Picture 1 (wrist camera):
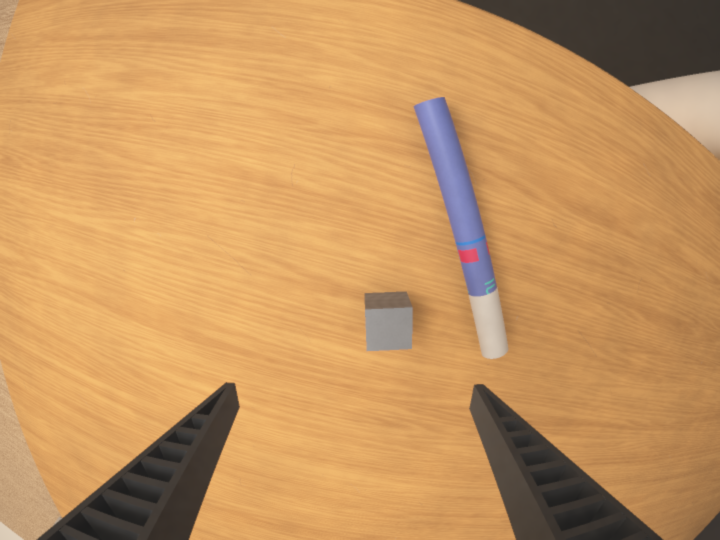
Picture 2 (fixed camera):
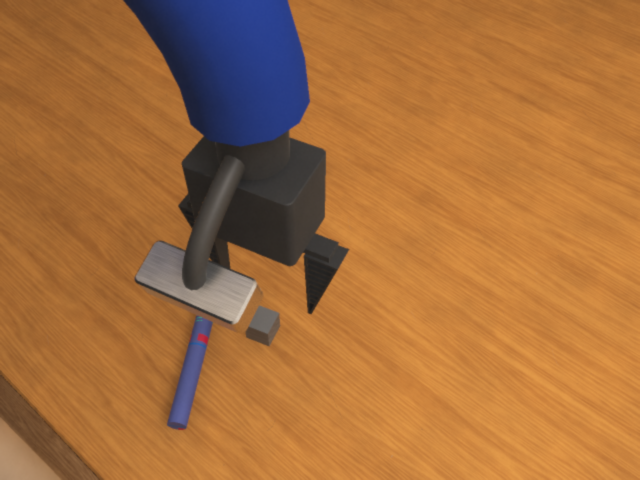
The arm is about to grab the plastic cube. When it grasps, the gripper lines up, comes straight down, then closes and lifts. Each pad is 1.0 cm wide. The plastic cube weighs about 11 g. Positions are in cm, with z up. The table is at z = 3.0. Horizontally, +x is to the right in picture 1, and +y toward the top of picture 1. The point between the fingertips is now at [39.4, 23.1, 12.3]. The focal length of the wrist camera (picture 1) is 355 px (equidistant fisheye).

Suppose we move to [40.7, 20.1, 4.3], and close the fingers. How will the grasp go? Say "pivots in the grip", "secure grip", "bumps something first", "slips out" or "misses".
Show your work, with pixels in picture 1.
Open fingertips: [313, 352] and [447, 352]
Their height above the table: 1.3 cm
Way in: clear.
Between the pads: nothing. They close 0.2 cm to the side of it.
Answer: misses
